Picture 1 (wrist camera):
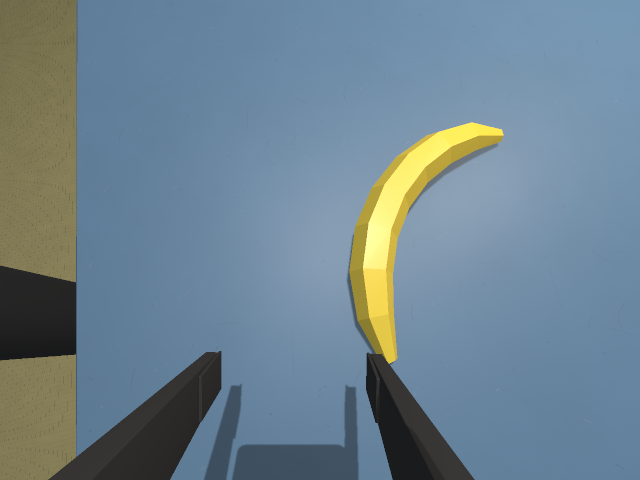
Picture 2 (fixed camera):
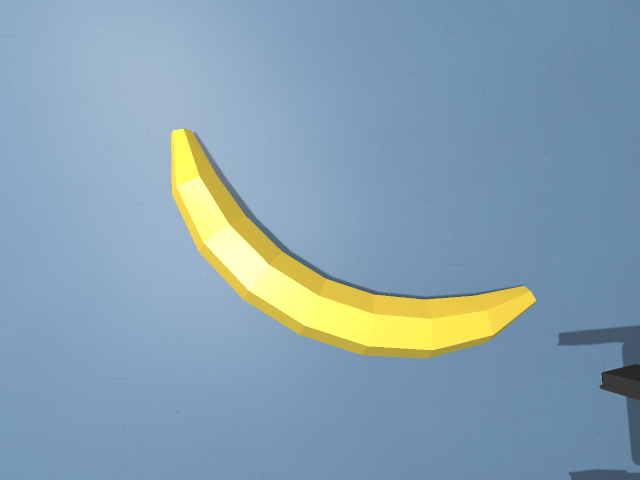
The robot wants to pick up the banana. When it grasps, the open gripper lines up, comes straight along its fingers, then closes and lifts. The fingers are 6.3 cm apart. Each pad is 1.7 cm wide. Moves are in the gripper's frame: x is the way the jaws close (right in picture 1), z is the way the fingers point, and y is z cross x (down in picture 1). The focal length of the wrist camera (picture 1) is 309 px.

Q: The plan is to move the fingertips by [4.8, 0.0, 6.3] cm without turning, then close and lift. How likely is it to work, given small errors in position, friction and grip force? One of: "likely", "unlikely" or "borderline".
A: borderline

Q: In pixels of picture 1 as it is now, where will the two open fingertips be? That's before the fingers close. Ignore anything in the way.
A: [327, 324] and [425, 325]

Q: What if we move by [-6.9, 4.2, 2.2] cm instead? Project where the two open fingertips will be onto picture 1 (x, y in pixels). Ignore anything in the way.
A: [100, 428] and [223, 429]

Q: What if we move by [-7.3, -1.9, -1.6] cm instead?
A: [17, 339] and [182, 340]

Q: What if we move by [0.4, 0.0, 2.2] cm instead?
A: [242, 349] and [366, 351]
